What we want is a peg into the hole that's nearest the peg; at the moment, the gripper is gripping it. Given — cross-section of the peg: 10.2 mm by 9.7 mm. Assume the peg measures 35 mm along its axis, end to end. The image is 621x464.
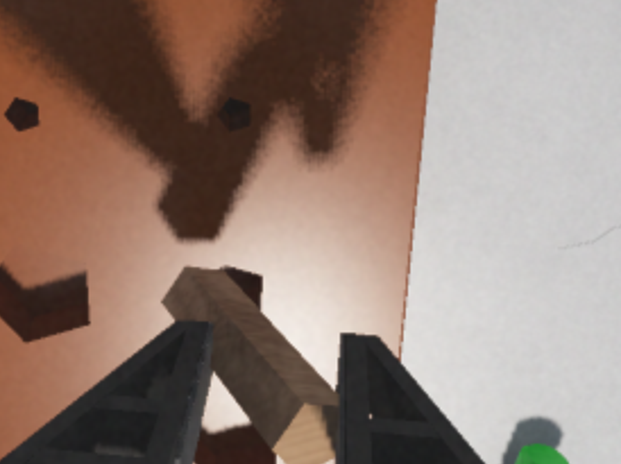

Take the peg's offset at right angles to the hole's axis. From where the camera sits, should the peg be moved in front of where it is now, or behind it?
behind

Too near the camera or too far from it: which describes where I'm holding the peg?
Too near the camera.

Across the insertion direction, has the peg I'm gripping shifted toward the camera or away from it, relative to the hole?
It has shifted toward the camera.

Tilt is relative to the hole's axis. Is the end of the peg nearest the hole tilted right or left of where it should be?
left

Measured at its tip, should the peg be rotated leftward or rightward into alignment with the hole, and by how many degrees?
Rightward, 23.0°

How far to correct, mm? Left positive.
-5.7 mm
